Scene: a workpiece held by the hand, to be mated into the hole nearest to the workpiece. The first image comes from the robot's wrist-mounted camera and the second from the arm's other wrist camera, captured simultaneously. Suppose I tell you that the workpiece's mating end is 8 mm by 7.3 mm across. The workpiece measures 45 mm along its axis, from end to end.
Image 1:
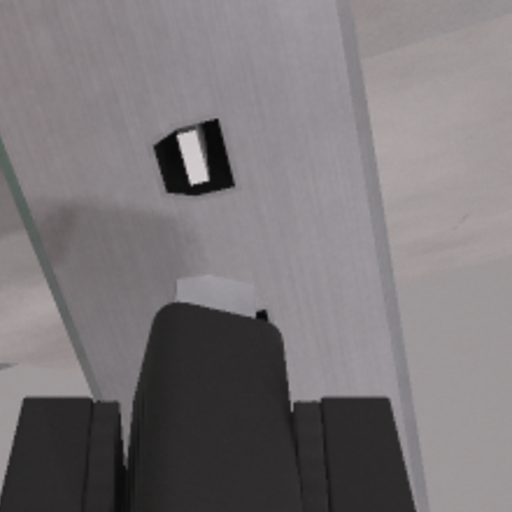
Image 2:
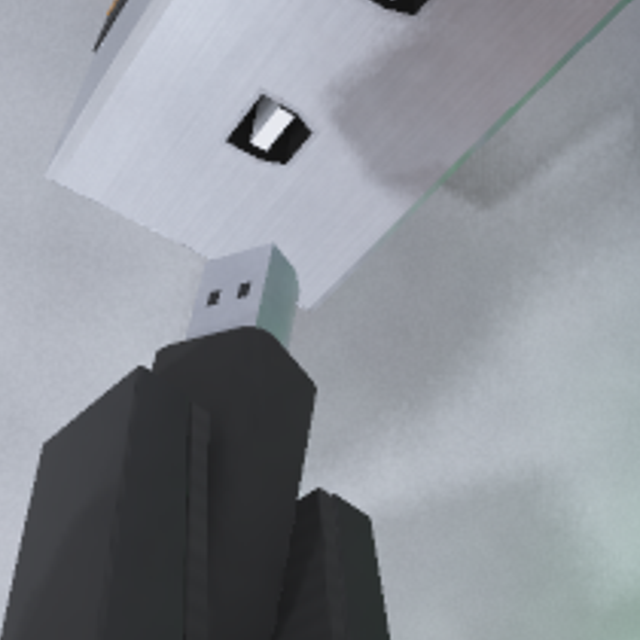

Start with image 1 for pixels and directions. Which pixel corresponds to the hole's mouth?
[193, 161]
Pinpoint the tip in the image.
[206, 311]
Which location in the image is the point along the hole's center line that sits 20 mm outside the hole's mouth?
[199, 254]
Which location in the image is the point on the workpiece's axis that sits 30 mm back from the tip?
[206, 488]
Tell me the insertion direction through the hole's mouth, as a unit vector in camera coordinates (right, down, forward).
[-0.04, -0.68, 0.73]
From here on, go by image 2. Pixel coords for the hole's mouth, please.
[271, 133]
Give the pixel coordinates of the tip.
[258, 273]
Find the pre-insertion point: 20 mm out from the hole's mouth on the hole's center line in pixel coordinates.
[253, 239]
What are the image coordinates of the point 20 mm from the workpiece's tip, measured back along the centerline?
[220, 440]
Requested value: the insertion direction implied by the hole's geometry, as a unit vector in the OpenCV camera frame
[0.13, -0.82, 0.55]
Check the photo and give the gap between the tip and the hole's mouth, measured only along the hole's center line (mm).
27.1 mm
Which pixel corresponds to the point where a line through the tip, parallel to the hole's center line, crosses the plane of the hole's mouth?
[282, 121]
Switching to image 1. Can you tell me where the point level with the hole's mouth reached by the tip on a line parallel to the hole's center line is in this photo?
[196, 178]
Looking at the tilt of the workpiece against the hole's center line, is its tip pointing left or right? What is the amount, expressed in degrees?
Right, 2°
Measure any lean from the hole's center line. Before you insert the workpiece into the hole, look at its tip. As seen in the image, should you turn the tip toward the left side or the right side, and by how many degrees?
The left side, 2 degrees
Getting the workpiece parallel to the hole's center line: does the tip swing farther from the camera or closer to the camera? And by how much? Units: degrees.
Closer, 8°
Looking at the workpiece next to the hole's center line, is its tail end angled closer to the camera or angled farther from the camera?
Closer
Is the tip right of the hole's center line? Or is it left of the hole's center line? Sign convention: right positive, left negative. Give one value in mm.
0.3
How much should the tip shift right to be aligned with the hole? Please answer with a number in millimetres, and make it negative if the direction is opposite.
-0.3
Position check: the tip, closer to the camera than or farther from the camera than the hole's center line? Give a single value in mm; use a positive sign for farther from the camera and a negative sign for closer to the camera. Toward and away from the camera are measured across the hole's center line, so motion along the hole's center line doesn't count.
2.2
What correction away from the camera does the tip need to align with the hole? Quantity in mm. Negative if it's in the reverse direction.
-2.2
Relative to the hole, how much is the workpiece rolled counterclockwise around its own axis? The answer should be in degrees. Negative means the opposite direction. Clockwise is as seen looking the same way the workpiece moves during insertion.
-28
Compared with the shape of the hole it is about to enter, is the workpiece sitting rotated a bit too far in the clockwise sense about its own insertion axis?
Yes
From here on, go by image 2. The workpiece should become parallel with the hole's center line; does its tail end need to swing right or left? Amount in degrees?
Right, 3°
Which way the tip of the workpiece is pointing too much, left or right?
It points too much to the right.
